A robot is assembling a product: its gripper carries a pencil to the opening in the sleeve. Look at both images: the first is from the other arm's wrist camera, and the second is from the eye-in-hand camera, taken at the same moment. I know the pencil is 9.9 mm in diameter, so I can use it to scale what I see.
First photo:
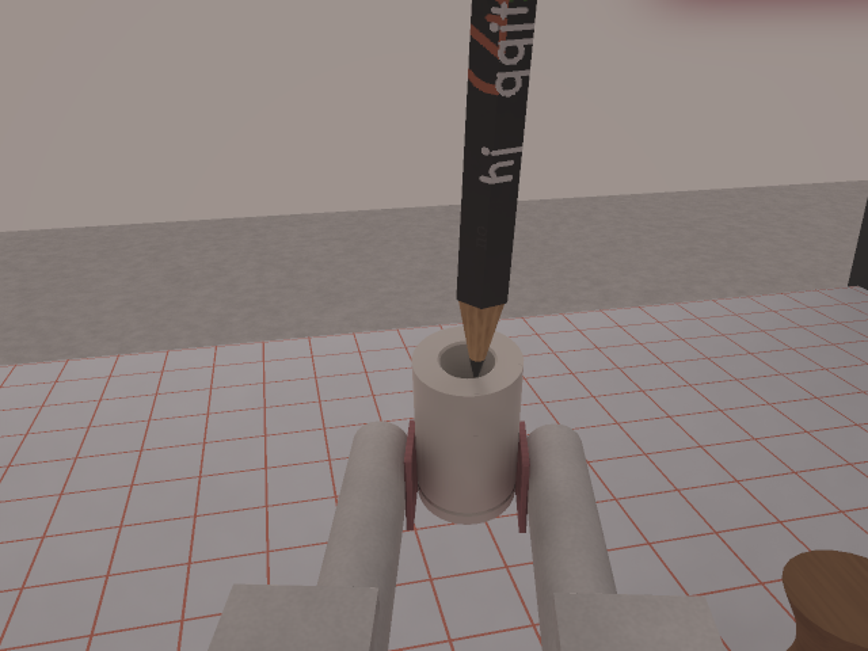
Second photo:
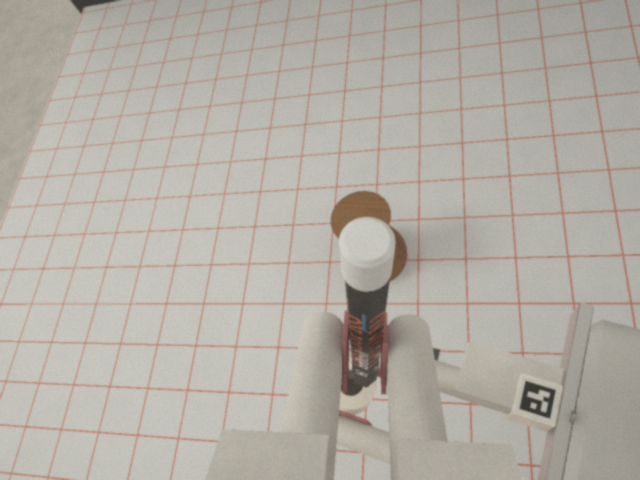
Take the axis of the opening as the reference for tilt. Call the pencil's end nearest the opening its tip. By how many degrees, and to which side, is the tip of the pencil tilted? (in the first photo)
3° to the left
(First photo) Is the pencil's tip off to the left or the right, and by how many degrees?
The left, 3°
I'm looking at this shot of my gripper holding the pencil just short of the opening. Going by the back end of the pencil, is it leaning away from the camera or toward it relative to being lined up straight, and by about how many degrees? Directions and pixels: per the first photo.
Away from the camera, 3°
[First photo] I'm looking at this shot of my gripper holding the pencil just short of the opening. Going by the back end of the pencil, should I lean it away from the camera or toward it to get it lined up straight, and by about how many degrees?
Toward the camera, 3°
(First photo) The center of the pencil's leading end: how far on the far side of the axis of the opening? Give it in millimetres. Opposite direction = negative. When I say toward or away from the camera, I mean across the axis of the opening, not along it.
-5.1
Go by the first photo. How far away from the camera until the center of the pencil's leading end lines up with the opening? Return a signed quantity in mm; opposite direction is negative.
5.1
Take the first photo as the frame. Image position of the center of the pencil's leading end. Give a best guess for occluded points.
(475, 376)
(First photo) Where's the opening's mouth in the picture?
(467, 359)
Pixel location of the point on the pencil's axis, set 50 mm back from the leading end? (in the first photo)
(496, 103)
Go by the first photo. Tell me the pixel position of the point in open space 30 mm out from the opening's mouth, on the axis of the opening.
(468, 217)
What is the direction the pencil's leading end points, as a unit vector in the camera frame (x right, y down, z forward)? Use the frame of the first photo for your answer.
[-0.03, 0.83, 0.55]
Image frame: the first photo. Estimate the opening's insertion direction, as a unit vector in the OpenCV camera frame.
[0.02, 0.81, 0.59]
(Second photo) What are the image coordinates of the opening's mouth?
(351, 382)
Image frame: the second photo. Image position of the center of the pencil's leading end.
(364, 383)
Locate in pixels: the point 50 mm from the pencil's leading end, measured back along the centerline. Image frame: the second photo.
(364, 355)
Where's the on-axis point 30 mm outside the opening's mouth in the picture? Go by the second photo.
(351, 372)
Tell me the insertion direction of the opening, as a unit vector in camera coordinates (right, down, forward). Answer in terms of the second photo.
[0.05, 0.37, 0.93]
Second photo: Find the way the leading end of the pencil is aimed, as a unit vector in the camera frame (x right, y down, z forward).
[0.07, 0.42, 0.90]
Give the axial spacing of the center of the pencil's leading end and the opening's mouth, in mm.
0.2 mm
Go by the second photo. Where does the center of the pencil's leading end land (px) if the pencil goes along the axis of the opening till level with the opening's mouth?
(364, 383)
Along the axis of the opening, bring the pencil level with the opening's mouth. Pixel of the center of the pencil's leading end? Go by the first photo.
(475, 376)
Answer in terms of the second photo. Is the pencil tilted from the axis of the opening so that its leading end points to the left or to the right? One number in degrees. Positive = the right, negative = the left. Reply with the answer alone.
2
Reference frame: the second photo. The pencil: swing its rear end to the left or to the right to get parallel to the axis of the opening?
right
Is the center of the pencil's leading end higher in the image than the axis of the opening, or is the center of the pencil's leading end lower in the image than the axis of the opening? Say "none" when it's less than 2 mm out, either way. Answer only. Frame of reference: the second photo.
none
